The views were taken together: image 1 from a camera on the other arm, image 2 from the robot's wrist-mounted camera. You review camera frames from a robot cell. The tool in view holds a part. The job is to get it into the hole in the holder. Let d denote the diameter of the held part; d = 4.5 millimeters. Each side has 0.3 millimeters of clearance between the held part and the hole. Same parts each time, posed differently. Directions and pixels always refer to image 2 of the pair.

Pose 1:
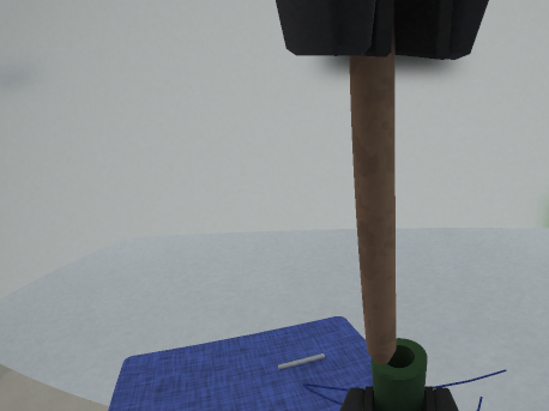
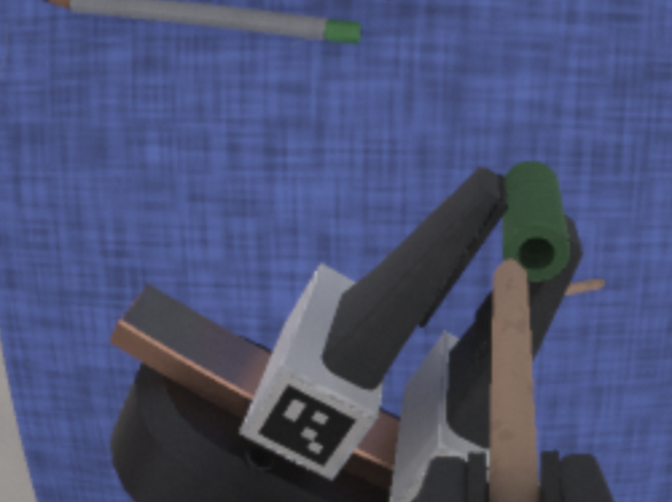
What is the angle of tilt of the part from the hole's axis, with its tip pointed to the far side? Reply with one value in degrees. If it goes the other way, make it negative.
0

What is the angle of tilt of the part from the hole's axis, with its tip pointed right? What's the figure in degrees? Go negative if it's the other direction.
0

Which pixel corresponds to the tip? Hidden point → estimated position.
[510, 267]

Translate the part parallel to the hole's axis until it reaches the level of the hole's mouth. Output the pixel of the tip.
[509, 258]

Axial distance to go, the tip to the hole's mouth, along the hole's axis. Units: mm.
2.4 mm

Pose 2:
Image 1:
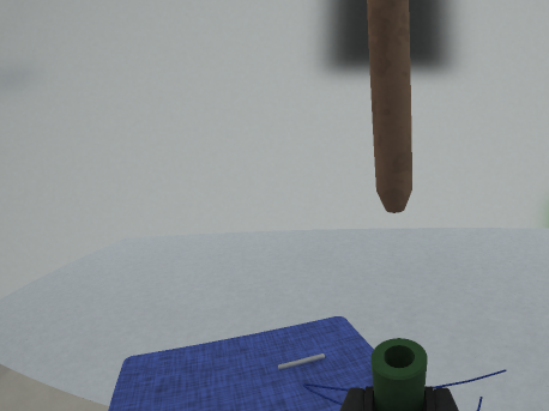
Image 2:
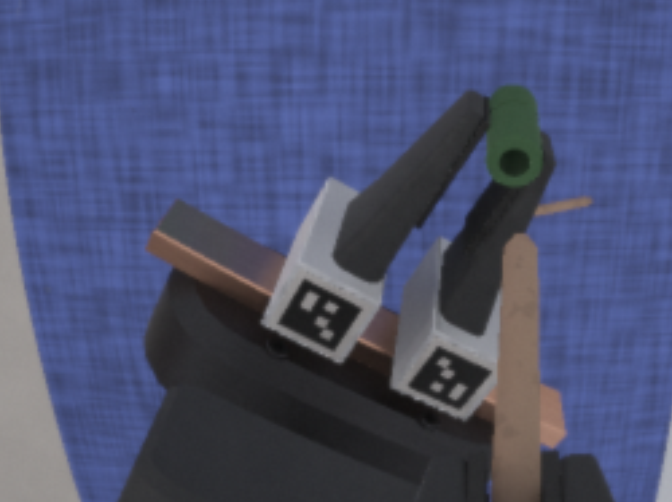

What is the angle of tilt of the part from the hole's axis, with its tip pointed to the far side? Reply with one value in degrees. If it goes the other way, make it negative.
0

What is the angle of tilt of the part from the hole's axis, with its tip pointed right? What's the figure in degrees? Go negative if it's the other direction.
2

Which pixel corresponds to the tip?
[520, 240]

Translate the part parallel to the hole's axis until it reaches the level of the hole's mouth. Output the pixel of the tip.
[517, 154]

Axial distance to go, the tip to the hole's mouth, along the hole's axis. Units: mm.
25.5 mm

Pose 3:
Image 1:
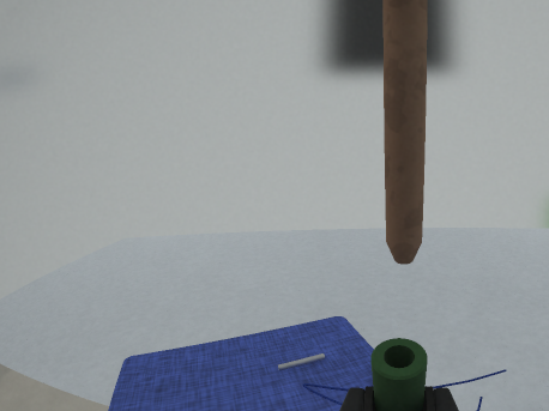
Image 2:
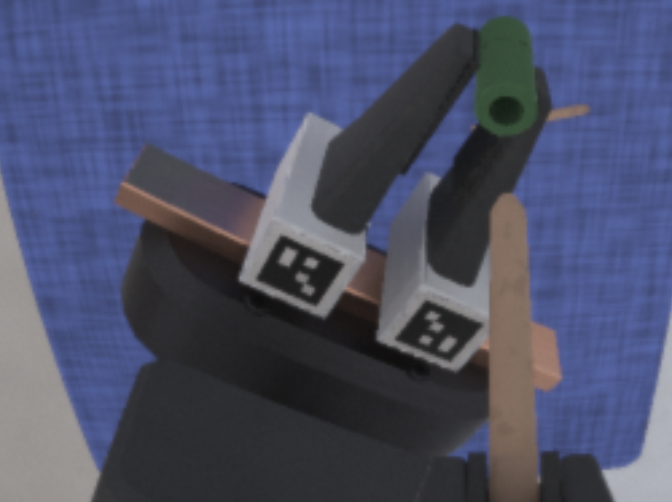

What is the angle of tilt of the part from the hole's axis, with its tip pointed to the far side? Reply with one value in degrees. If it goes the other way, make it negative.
0

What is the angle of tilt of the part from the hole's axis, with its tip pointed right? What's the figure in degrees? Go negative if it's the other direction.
0

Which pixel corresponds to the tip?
[507, 200]

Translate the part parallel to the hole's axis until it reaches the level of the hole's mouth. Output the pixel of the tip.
[505, 117]

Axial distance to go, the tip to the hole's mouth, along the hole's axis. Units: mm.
19.6 mm

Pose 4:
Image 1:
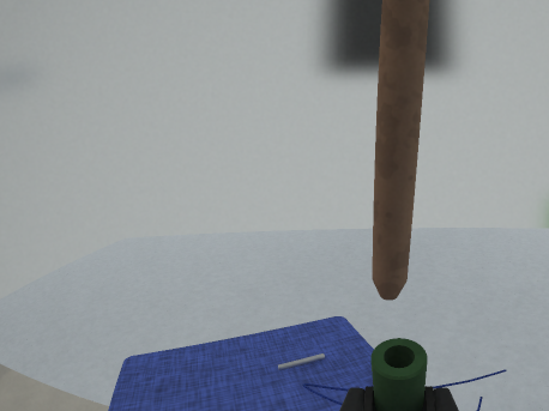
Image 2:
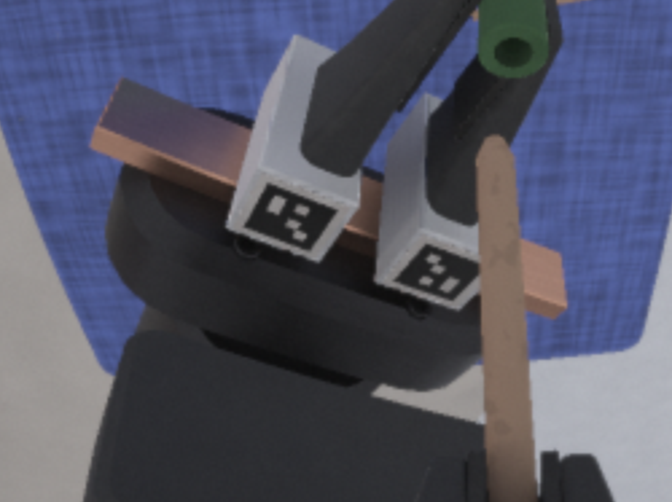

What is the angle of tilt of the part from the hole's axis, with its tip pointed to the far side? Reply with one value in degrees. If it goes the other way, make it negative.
-3

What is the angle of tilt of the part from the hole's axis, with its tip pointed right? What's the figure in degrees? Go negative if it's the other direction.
-2

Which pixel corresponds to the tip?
[494, 142]

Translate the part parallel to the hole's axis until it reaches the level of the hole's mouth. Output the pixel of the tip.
[494, 61]

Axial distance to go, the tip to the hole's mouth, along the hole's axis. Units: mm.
15.1 mm

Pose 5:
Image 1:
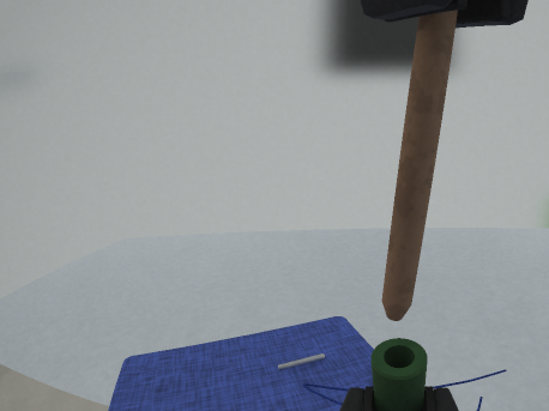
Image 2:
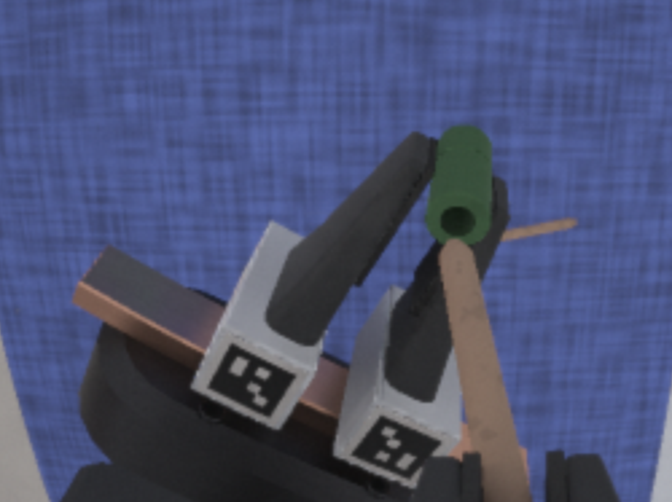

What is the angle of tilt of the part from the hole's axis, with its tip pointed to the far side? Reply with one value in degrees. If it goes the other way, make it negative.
2

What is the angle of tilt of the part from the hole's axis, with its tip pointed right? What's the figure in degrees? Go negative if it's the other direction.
-9

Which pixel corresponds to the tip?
[454, 246]

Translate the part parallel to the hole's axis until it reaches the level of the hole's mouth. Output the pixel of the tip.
[457, 214]

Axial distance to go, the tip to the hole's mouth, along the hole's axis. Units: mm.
8.2 mm

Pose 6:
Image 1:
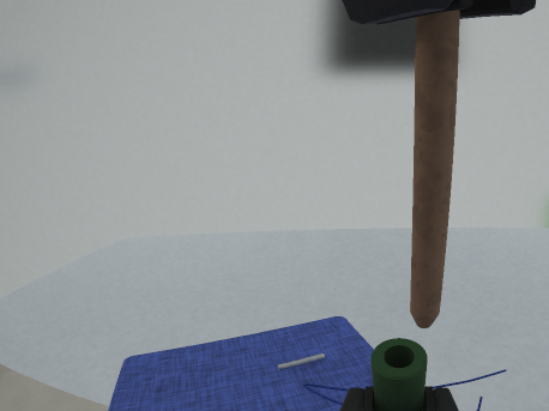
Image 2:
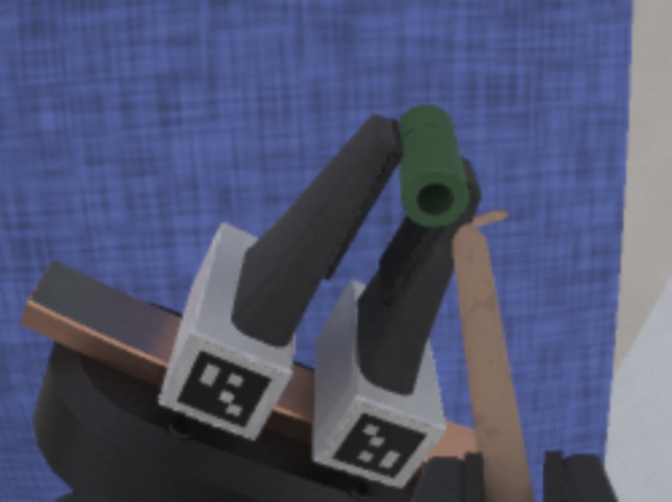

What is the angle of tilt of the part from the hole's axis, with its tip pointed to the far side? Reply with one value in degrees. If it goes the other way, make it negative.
-2

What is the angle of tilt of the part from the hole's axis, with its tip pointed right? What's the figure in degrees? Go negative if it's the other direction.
2

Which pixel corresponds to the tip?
[467, 231]

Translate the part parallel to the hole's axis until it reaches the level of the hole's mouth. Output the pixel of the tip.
[462, 205]

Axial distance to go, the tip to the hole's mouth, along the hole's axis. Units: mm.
6.8 mm
